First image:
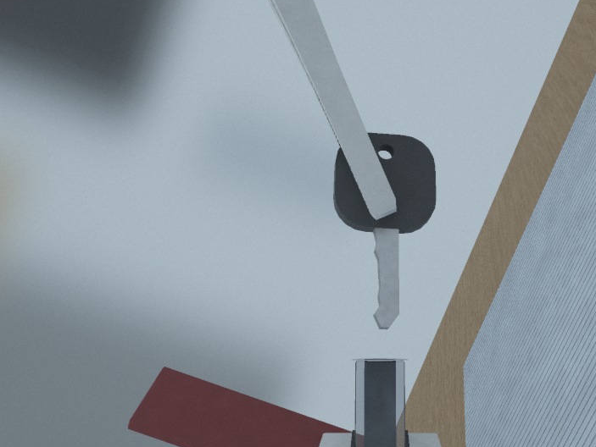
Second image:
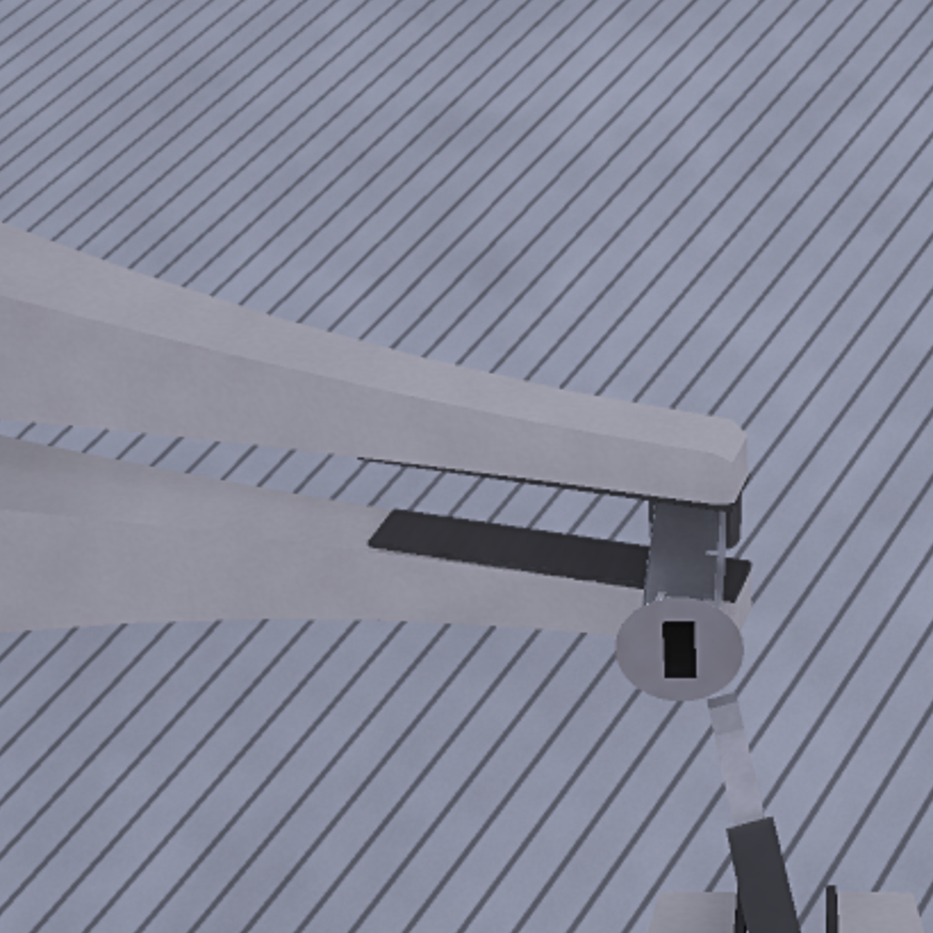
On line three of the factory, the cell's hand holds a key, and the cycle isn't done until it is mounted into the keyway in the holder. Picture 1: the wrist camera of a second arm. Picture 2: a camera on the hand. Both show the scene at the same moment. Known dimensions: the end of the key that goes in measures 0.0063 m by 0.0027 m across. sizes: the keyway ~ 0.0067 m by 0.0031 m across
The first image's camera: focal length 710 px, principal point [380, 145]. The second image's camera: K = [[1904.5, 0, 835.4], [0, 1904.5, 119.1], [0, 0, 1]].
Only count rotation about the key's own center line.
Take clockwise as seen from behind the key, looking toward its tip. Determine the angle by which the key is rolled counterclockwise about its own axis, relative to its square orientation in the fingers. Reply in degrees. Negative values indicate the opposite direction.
+10
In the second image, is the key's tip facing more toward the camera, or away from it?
away
